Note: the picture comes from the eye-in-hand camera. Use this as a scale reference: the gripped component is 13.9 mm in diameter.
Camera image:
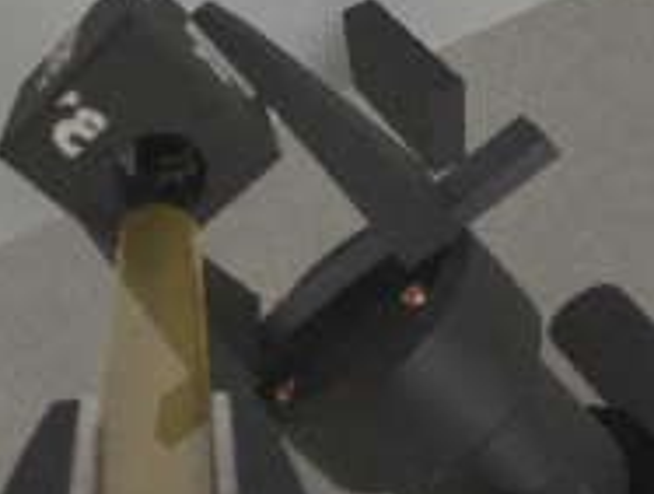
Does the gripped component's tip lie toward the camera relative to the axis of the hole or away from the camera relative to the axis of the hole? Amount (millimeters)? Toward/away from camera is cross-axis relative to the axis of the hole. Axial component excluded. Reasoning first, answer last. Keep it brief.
Tip at [159, 235], hole at [161, 177]
Gap along the axis ≈ 8.7 mm
Pushed straight in, it lands at [159, 211]
Its miss has a component of 34.7 px away from the camera
Scale that way ≈ 4.95 px/mm
Offset = 34.7 / 4.95 = 7.0 mm
So: away, 7.0 mm

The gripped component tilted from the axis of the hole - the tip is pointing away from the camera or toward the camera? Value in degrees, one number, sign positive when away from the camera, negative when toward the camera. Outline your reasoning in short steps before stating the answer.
Tip at [159, 235]
50 mm back along its center line: [156, 445]
If it were straight, that would be at [160, 443]
The difference has a component of 2.7 px away from the camera
At about 5.85 px/mm, that's 2.7 / 5.85 = 0.5 mm
Its rear end leans asin(0.5 / 50) = 1° that way, so its tip points toward the camera
So: -1

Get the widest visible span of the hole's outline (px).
96 px

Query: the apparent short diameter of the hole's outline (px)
86 px

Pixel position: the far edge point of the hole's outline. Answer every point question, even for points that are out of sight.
[161, 219]

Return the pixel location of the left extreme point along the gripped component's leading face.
[123, 236]

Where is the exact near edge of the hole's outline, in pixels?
[161, 132]

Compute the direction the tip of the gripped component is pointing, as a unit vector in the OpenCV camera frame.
[-0.04, -0.57, 0.82]

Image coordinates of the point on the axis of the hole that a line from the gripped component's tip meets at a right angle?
[161, 200]
